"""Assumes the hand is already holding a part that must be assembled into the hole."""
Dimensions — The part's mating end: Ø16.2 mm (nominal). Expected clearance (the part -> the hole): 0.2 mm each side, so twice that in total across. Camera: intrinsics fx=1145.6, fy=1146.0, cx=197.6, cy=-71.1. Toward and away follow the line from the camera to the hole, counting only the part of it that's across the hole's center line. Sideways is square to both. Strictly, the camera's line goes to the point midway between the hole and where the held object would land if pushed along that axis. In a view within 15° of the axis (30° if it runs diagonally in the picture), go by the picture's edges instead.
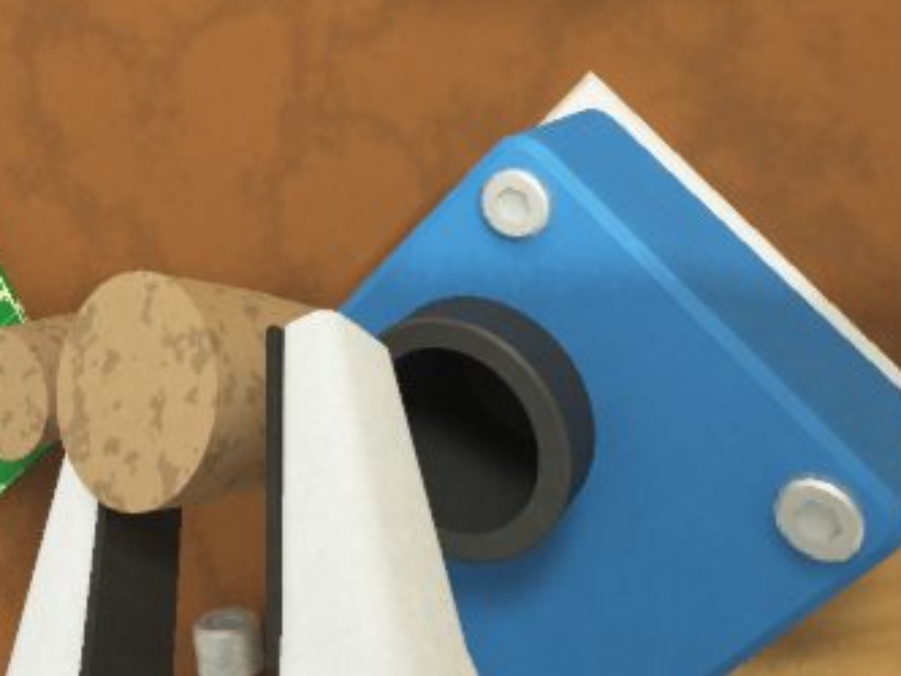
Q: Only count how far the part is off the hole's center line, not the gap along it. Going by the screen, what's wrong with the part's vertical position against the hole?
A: It's high

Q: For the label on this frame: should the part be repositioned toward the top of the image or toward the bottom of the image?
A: Bottom

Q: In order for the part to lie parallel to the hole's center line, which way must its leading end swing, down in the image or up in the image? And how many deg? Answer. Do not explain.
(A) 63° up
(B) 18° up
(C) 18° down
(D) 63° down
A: B

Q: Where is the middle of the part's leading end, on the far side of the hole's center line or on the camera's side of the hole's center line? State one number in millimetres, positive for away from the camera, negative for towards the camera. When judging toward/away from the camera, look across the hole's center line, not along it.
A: 4

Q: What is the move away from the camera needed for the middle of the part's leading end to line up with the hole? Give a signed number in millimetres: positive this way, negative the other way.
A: -4

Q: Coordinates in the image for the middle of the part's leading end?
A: (326, 391)

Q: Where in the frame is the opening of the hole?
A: (449, 439)

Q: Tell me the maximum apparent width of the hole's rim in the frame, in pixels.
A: 200

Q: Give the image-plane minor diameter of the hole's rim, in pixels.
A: 156

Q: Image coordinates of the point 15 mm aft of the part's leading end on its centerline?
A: (220, 389)

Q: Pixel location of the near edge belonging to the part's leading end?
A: (378, 349)

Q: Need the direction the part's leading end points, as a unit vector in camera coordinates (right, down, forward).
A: [0.66, 0.29, 0.69]

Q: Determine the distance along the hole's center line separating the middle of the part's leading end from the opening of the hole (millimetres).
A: 7

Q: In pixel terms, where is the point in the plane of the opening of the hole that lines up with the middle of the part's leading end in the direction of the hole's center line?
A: (357, 370)

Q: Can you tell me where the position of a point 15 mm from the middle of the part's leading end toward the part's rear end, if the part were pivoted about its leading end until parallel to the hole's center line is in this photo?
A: (242, 447)
